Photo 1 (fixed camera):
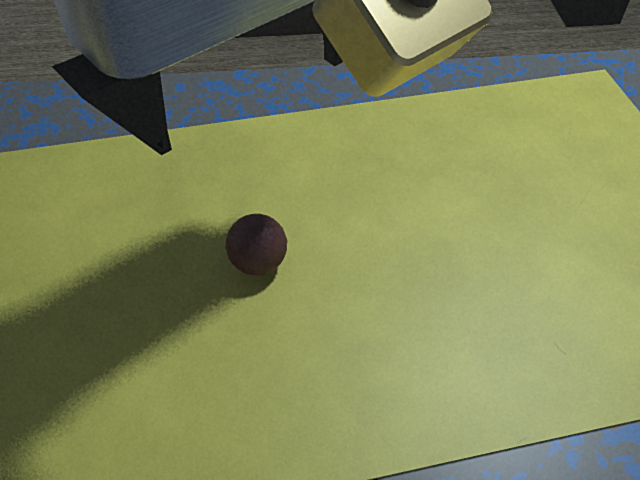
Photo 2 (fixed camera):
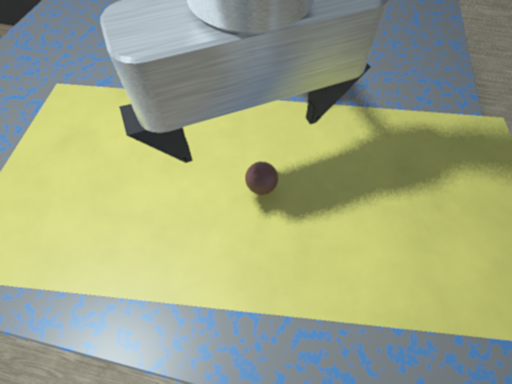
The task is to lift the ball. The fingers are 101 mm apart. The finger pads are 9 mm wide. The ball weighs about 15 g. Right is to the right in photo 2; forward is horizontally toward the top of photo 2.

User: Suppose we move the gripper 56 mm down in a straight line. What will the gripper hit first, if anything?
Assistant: Nothing
